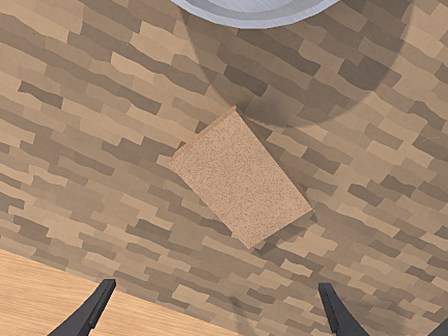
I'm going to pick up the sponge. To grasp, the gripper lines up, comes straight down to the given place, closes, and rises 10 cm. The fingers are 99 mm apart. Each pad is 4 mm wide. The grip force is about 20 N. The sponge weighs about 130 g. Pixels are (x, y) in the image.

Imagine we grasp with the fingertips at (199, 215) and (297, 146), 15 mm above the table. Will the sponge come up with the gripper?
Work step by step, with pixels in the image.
Way in: clear.
The fingers overlap it by 12 mm from their tips.
Width at the pads: 62 mm
Once gripped, the pads press on it head-on.
Weight: about 130 g
Center of mass: (242, 179), 4 mm horizontally from the middle of where it's gripped
The pads can hold that.
Answer: Yes.
